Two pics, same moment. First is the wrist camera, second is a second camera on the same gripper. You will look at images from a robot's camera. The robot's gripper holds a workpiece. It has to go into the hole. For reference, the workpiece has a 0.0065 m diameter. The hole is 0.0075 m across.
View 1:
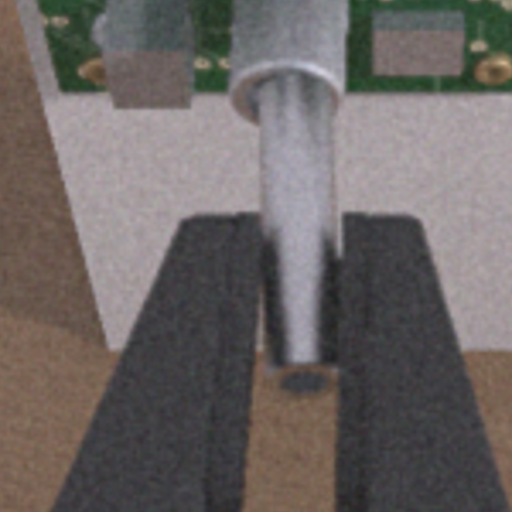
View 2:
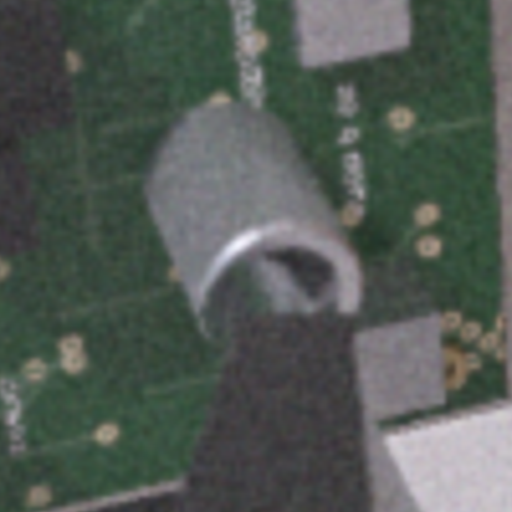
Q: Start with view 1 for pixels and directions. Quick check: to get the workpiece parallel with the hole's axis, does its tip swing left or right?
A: Right

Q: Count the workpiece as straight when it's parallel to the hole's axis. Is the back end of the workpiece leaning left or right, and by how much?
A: Right, 3°

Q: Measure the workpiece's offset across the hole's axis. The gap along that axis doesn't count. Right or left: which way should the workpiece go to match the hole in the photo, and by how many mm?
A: Left, 0.8 mm

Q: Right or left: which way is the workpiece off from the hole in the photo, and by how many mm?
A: Right, 0.8 mm

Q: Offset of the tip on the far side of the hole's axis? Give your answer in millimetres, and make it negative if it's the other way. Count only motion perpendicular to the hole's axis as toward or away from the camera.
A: -2.3

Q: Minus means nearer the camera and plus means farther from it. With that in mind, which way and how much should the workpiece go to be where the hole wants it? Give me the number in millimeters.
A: +2.3 mm
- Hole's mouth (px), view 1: x=286, y=100
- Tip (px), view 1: x=295, y=96
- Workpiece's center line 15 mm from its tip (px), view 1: x=299, y=236
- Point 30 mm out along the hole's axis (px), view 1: x=274, y=393
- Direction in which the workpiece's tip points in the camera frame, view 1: [-0.05, -0.82, 0.57]
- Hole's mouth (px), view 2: x=283, y=298
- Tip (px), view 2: x=251, y=305
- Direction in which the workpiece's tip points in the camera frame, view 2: [-0.30, -0.52, 0.80]
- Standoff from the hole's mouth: 1.3 mm
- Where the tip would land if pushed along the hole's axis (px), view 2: x=246, y=294
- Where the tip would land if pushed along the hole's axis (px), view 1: x=295, y=84
